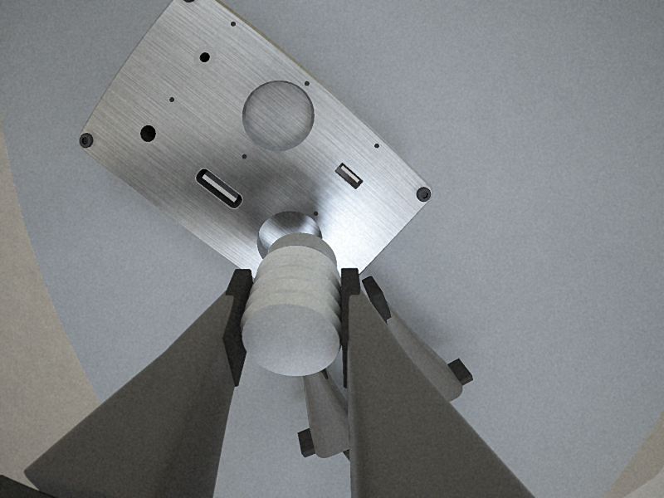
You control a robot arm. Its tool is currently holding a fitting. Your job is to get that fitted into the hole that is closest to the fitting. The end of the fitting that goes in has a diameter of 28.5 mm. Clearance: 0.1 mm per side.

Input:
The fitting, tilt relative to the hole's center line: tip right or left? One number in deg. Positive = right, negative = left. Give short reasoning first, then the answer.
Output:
Tip at (301, 263)
30 mm back along its center line: (294, 309)
If it were straight, that would be at (306, 302)
The difference has a component of 12.1 px left
At about 3.07 px/mm, that's 12.1 / 3.07 = 3.9 mm
Its tail end leans asin(3.9 / 30) = 7° that way, so its tip points right
=> 7

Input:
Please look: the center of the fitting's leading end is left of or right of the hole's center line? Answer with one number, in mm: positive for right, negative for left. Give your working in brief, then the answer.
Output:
Tip at (301, 263), hole at (289, 242)
Gap along the axis ≈ 17.7 mm
Pushed straight in, it lands at (298, 246)
Its miss has a component of 8.6 px right
Scale that way ≈ 2.29 px/mm
Offset = 8.6 / 2.29 = 3.8 mm
=> 3.8

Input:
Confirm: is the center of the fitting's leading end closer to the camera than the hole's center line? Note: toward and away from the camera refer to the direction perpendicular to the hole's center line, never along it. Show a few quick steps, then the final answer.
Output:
Tip at (301, 263), hole at (289, 242)
Gap along the axis ≈ 17.7 mm
Pushed straight in, it lands at (298, 246)
Its miss has a component of 4.8 px farther from the camera
Scale that way ≈ 2.12 px/mm
Offset = 4.8 / 2.12 = 2.3 mm
=> no

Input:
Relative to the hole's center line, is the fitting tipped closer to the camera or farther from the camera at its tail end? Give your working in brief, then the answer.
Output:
Tip at (301, 263)
30 mm back along its center line: (294, 309)
If it were straight, that would be at (306, 302)
The difference has a component of 5.7 px farther from the camera
At about 2.61 px/mm, that's 5.7 / 2.61 = 2.2 mm
Its tail end leans asin(2.2 / 30) = 4° that way, so its tip points closer to the camera
=> farther
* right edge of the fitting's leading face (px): (335, 262)
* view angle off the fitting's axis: 30 degrees
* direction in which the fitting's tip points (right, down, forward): [0.00, -0.46, 0.89]
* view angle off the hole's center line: 22 degrees
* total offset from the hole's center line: 4.4 mm
